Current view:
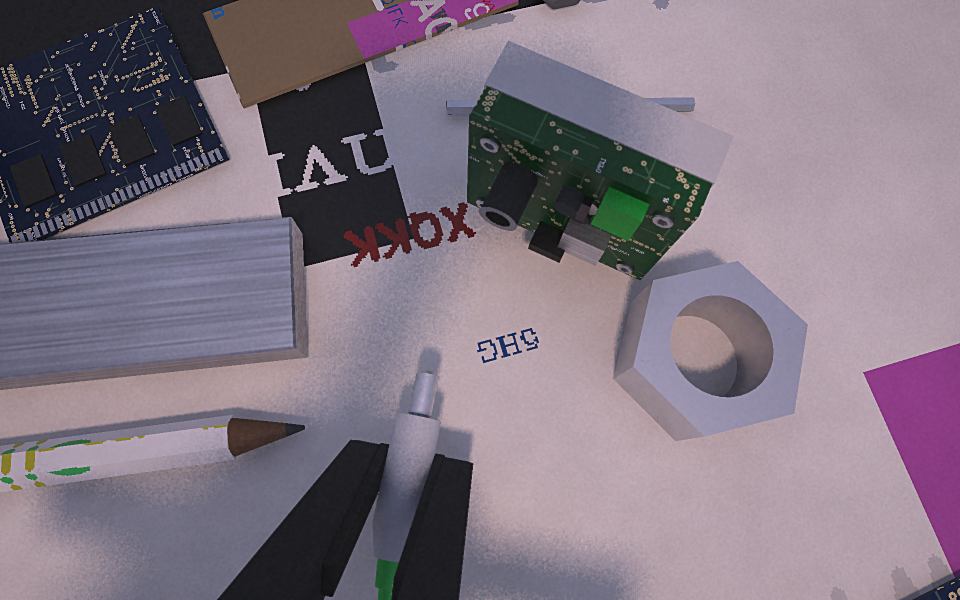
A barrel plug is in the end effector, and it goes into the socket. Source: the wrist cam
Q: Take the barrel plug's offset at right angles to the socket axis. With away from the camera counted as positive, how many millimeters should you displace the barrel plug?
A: -21 mm
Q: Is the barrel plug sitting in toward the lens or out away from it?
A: out
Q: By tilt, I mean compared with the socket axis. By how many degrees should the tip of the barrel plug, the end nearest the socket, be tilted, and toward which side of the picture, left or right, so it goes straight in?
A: 15° to the right
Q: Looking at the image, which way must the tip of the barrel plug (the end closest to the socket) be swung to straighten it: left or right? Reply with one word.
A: right
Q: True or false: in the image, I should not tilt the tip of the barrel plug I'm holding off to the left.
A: True
